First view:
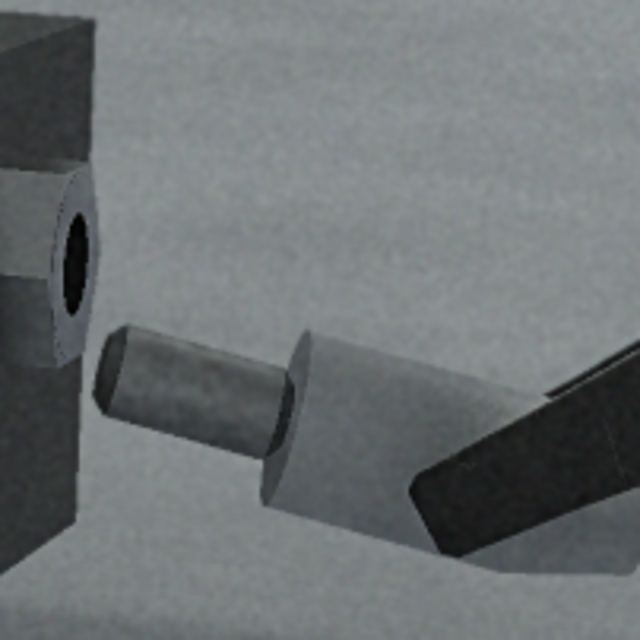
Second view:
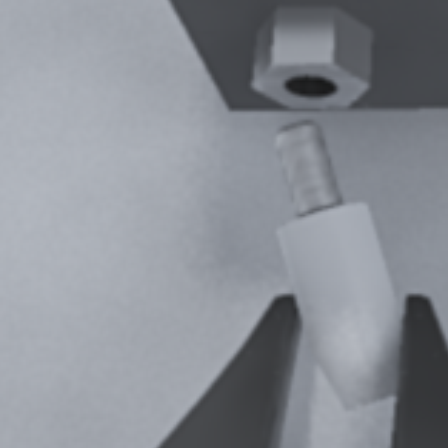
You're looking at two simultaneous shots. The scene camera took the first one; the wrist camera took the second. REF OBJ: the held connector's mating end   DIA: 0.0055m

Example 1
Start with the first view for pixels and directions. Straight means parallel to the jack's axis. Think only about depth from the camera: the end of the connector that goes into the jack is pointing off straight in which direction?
Toward the camera
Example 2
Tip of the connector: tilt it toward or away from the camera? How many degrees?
Away, 19°
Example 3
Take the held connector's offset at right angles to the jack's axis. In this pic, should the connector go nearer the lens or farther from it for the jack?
Farther
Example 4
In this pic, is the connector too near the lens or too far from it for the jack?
Too near
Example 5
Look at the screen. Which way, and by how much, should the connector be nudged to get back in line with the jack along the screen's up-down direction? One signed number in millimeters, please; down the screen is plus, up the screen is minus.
-5.7 mm
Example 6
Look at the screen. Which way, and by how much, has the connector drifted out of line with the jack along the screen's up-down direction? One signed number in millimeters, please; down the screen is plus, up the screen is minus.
+5.7 mm
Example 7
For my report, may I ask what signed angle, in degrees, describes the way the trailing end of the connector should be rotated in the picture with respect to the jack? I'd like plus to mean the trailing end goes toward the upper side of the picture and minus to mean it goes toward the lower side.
+10°
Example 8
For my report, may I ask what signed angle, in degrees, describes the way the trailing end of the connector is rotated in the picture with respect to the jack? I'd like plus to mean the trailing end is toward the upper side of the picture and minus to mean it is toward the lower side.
-10°
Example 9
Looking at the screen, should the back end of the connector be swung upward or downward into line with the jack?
upward
